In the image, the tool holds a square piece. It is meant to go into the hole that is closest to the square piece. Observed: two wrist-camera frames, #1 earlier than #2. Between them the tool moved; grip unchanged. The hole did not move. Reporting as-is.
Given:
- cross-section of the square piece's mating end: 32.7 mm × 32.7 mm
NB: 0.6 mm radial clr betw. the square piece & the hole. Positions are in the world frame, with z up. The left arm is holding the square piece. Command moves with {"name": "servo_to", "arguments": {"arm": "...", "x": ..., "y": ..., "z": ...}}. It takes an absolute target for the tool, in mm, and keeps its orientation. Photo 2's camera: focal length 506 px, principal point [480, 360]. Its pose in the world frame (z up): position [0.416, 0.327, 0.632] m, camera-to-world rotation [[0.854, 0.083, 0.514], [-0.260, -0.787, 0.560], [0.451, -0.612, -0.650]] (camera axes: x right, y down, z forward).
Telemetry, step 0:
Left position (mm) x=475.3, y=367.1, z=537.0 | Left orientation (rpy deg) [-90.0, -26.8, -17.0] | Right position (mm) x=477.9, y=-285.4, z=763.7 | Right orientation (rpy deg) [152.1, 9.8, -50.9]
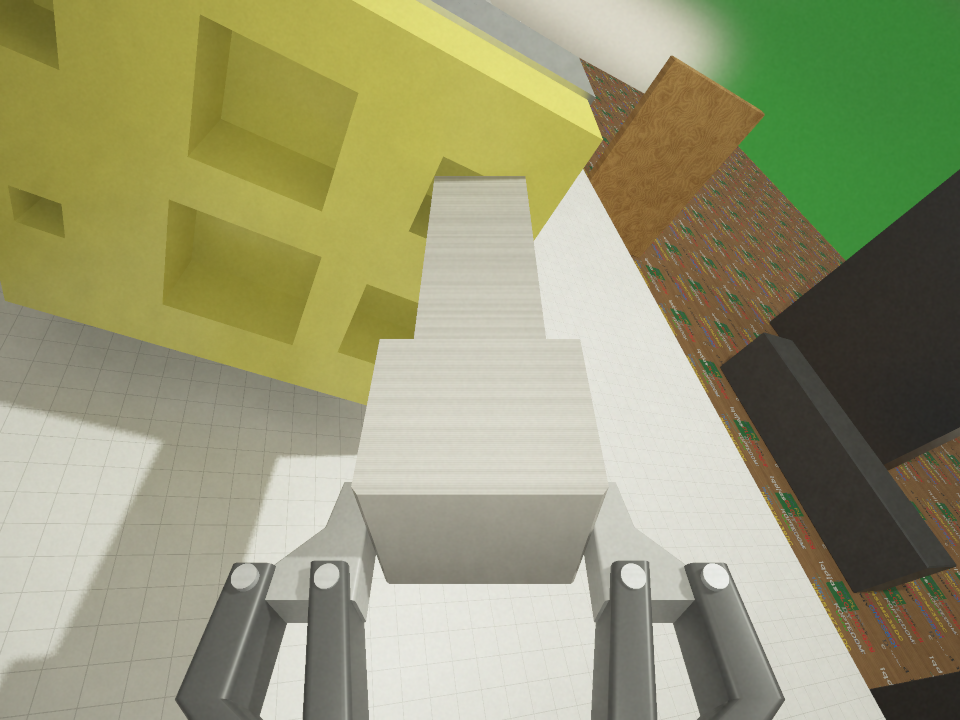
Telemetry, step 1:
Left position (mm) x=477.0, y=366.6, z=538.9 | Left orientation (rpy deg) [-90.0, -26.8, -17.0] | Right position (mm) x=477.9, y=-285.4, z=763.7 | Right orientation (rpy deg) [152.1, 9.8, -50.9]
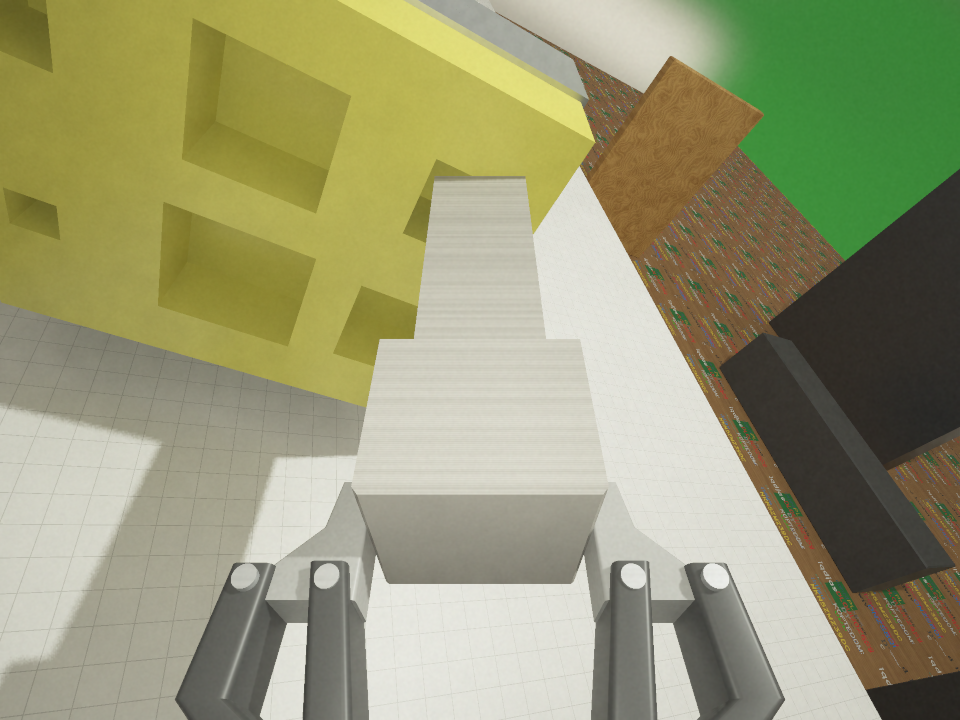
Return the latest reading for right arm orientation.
[152.1, 9.8, -50.9]
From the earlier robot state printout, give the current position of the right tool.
x=477.9, y=-285.4, z=763.7
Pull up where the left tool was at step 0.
x=475.3, y=367.1, z=537.0
